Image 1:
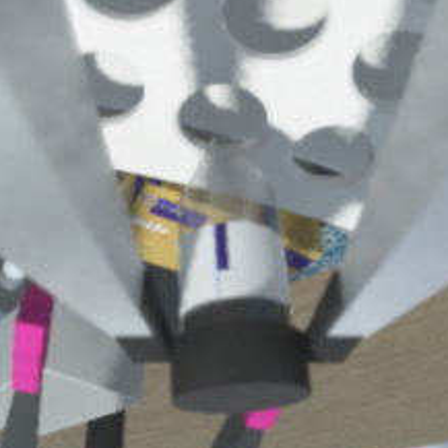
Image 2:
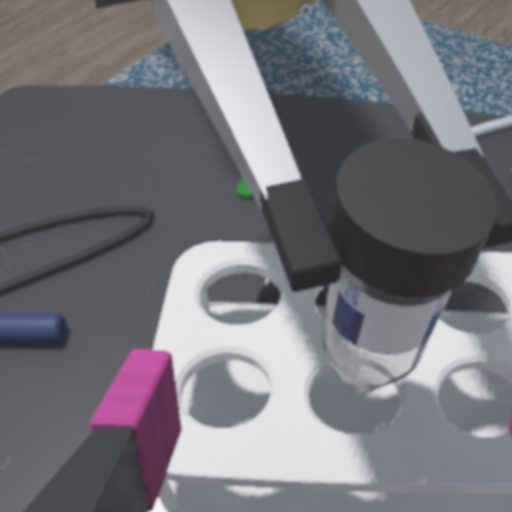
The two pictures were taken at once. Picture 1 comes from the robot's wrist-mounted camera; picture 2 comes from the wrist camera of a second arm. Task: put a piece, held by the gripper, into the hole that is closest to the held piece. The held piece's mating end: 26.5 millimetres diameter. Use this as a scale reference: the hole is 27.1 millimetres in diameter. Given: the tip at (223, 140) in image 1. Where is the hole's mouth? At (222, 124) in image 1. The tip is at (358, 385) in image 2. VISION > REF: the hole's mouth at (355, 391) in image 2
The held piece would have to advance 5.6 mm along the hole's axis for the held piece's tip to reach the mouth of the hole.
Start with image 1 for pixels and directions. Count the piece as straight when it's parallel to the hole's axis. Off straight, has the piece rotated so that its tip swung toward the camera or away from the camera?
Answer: Toward the camera
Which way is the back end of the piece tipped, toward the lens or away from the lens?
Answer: Away from the lens
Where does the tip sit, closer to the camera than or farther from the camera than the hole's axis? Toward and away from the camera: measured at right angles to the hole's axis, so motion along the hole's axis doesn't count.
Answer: farther
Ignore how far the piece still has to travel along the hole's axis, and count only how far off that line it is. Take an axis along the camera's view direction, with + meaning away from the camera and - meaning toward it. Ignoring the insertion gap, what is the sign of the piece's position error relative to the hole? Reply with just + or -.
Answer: +
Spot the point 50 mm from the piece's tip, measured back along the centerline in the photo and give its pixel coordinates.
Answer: (234, 294)
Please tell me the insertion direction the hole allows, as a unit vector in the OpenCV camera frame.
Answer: [0.00, -0.91, 0.42]
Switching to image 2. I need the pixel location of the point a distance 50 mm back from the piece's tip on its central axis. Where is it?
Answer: (392, 274)
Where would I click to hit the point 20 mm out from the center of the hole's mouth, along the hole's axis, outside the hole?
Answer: (359, 349)
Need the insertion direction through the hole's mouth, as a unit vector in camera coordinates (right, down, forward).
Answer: [-0.04, 0.66, 0.75]
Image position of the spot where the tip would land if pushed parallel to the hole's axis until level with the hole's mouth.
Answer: (357, 396)
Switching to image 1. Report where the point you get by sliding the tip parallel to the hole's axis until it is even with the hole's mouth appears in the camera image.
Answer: (223, 128)
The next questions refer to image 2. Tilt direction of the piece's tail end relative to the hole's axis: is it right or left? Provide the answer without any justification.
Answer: right
